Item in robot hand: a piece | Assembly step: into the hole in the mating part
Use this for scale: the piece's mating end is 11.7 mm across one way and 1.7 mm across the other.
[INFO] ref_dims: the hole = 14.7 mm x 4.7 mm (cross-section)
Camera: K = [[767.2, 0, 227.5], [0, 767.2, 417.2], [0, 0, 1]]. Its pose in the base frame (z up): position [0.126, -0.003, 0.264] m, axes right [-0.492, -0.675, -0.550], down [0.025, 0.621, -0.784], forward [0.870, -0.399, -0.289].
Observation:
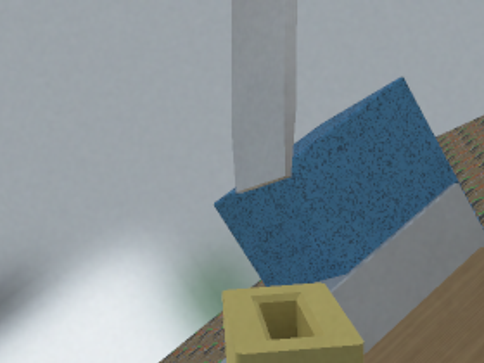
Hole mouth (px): (285, 314)
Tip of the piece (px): (262, 185)
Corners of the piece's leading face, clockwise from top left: (235, 192), (285, 176), (290, 176), (241, 193)
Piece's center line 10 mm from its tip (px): (262, 102)
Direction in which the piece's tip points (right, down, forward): [0.00, 1.00, 0.09]
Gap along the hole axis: 1.2 cm
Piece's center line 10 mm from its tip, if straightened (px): (258, 98)

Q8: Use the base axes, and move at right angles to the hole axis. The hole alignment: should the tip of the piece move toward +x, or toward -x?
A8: -x

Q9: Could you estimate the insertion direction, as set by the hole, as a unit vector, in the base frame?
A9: [0.37, 0.35, -0.86]

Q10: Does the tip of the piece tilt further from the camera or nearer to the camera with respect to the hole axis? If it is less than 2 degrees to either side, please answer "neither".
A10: Nearer

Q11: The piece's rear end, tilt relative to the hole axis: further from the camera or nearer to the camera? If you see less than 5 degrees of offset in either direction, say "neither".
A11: Further

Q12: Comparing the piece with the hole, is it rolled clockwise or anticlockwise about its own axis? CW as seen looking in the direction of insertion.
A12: Anticlockwise

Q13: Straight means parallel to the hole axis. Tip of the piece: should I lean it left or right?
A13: Right.

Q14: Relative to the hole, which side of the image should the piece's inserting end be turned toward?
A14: Right

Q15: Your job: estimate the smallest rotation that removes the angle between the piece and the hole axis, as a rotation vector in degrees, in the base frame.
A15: [-13, -13, -11]

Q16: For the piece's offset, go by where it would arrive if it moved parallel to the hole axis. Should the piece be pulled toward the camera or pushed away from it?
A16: pulled

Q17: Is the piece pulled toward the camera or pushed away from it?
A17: pushed

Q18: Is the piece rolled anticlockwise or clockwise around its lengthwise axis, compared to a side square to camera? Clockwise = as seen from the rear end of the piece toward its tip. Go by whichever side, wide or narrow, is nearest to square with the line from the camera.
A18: Anticlockwise

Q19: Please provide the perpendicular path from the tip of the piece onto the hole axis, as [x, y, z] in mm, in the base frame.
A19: [-12.0, 8.0, -1.9]

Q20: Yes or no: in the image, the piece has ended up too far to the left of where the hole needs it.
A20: Yes
